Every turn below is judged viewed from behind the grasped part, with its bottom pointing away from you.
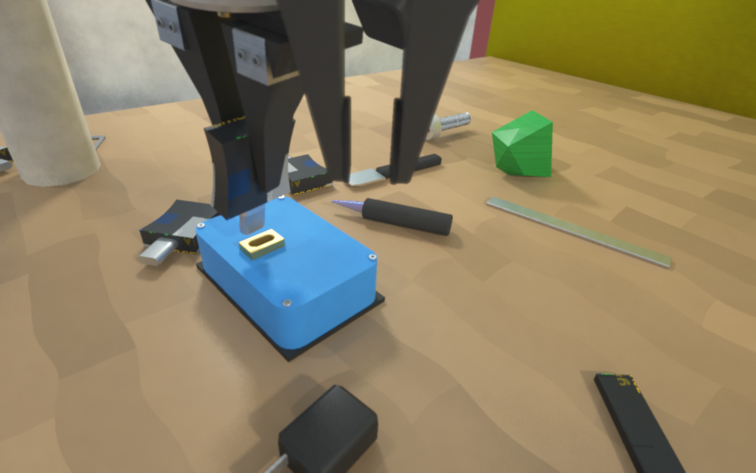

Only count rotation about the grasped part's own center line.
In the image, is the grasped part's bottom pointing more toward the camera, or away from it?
away
